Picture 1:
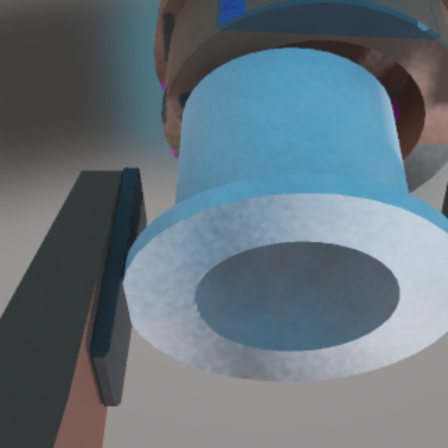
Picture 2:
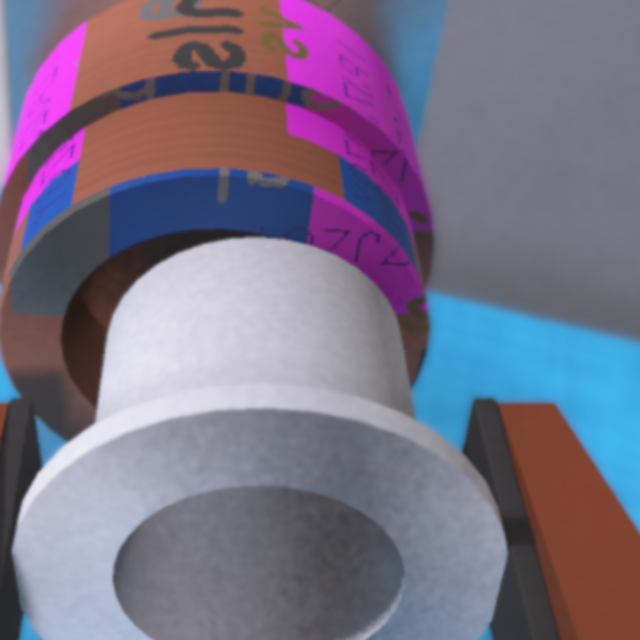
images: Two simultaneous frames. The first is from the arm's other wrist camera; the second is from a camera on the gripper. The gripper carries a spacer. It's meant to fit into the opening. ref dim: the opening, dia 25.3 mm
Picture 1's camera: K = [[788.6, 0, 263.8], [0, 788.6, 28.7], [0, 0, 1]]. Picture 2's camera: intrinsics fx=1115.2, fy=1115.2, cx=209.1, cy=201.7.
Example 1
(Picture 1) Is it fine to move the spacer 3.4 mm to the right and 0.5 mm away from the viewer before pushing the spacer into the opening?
No. Tilt the spacer's back end 2 degrees toward the viewer, pivoting on its leading end. Then make that move, and guide it straight in.
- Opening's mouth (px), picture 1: [316, 123]
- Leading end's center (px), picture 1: [287, 125]
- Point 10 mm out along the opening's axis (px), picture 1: [321, 191]
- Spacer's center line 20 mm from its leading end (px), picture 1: [296, 280]
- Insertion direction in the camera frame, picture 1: [-0.01, -0.63, 0.78]
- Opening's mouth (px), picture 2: [212, 347]
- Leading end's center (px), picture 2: [253, 355]
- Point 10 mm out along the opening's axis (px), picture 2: [212, 440]
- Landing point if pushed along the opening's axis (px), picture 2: [253, 350]
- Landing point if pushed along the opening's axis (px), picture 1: [287, 122]
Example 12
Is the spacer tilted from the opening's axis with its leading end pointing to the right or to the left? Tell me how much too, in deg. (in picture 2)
Right, 1 degree
